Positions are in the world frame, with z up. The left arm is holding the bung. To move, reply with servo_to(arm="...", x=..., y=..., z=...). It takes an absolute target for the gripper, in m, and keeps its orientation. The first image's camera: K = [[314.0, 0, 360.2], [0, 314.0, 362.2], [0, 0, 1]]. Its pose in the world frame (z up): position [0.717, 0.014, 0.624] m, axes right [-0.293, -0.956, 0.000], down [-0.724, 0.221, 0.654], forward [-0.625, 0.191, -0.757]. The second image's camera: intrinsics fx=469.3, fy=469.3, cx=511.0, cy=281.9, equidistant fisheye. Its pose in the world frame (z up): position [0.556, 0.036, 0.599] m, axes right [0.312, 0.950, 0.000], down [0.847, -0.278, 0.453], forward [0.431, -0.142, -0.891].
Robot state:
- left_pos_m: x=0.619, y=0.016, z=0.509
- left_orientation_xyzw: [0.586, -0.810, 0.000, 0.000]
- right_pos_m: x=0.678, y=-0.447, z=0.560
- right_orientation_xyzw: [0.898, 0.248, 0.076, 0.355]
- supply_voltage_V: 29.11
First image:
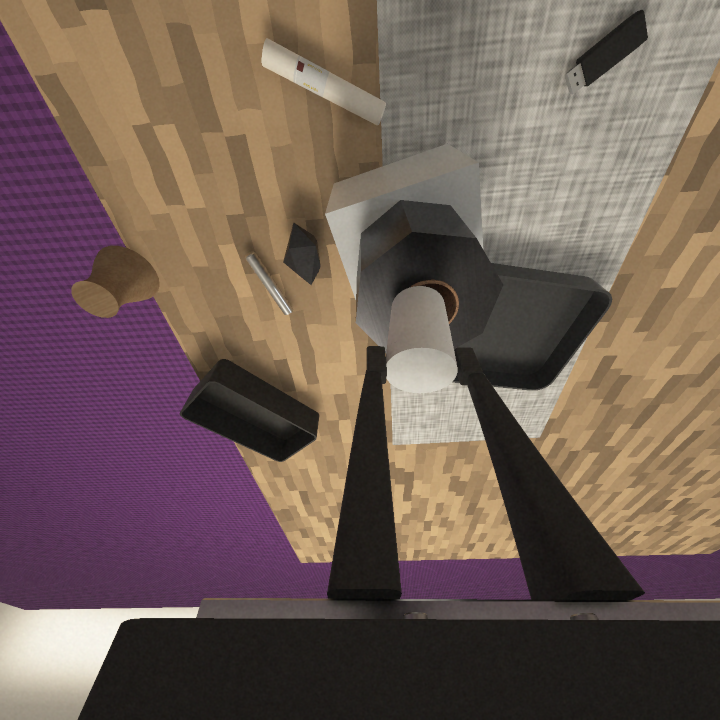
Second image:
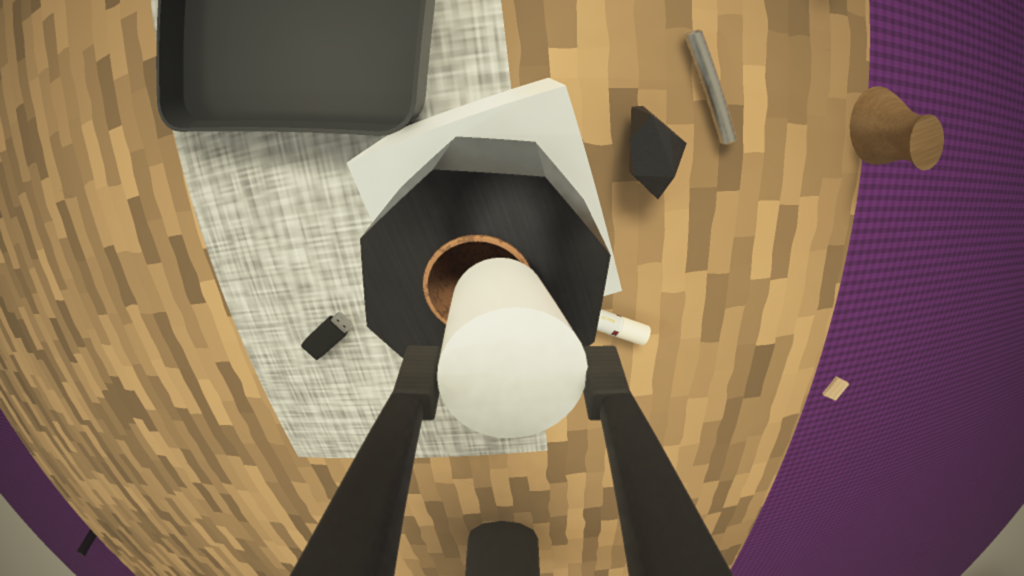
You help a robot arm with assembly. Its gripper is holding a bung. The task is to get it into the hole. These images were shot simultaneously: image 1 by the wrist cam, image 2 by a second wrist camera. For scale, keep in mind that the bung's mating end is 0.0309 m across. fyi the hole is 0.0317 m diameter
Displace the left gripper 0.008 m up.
servo_to(arm="left", x=0.619, y=0.016, z=0.517)
